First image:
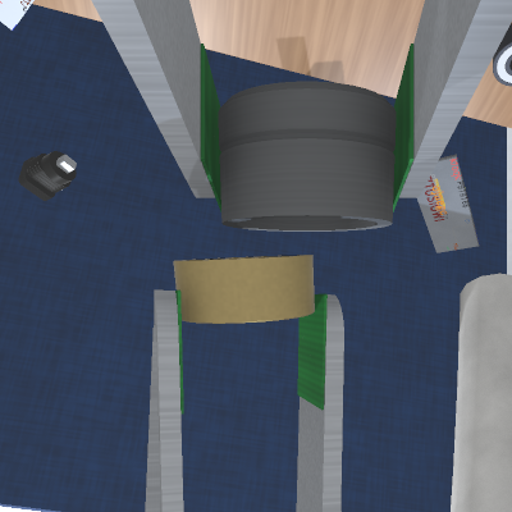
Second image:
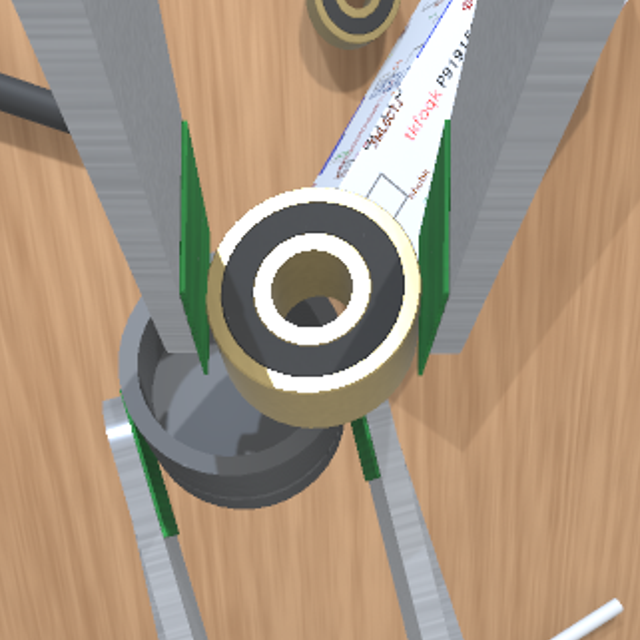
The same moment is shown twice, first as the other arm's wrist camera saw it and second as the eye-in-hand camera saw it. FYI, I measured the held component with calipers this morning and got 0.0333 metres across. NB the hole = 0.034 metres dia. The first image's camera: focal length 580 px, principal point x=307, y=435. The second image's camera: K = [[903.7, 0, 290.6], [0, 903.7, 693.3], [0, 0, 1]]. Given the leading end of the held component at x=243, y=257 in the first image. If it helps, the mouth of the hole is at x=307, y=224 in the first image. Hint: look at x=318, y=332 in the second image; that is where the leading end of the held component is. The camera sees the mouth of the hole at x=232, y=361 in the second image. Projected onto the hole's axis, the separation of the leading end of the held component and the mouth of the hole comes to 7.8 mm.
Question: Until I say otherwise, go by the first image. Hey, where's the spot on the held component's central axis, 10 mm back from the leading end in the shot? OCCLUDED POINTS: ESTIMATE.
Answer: x=246, y=300

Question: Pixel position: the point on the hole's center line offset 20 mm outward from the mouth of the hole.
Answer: x=307, y=309

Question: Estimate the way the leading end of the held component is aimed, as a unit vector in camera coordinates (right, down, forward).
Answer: [-0.04, -0.95, -0.31]

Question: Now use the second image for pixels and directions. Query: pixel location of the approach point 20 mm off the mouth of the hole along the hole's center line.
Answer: x=217, y=308

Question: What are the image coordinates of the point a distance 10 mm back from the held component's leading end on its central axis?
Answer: x=313, y=301

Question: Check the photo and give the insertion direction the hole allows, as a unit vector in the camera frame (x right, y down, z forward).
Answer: [0.05, 0.05, 1.00]

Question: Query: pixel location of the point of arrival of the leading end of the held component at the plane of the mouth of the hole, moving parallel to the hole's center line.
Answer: x=319, y=352

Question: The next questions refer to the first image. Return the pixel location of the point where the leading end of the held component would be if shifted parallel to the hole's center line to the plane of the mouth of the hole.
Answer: x=242, y=223

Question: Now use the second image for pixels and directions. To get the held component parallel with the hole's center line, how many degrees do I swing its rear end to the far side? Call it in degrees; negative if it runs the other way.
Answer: -3

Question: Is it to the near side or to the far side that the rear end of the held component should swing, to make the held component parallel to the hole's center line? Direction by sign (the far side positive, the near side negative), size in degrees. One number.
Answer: -3

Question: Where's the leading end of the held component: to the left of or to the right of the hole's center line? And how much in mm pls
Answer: 15.5 mm right

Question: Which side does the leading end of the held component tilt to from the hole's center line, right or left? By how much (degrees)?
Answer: 3° right
